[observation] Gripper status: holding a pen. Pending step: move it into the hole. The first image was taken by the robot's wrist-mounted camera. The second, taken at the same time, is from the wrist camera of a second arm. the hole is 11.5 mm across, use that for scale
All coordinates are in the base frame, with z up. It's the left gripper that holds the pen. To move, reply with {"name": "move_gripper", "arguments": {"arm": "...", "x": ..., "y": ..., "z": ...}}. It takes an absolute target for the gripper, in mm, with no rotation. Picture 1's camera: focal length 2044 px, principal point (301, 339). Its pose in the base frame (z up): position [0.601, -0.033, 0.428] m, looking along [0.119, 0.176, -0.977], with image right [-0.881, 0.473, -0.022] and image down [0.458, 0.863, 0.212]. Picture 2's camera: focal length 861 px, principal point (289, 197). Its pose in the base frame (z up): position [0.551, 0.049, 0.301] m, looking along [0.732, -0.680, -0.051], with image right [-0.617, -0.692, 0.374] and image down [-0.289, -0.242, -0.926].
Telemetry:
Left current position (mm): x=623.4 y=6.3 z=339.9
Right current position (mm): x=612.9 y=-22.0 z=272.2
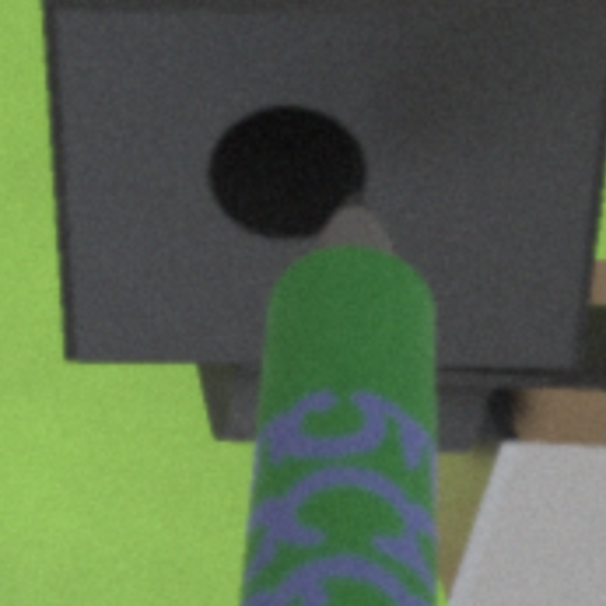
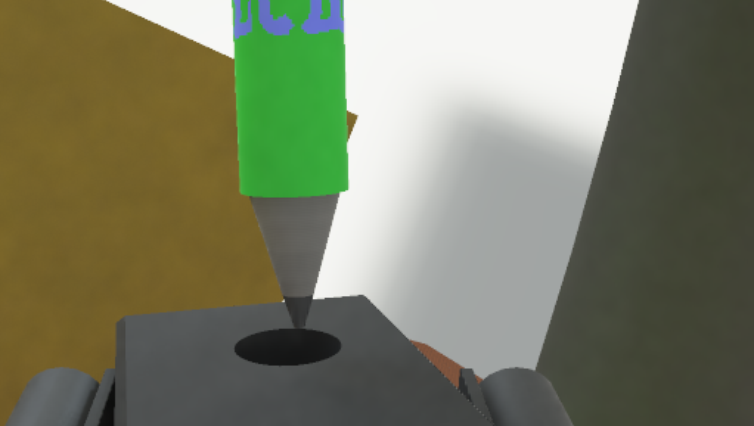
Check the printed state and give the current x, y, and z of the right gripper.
x=612.9 y=-22.0 z=272.2

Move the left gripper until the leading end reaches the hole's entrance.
{"name": "move_gripper", "arguments": {"arm": "left", "x": 627.1, "y": 2.8, "z": 336.6}}
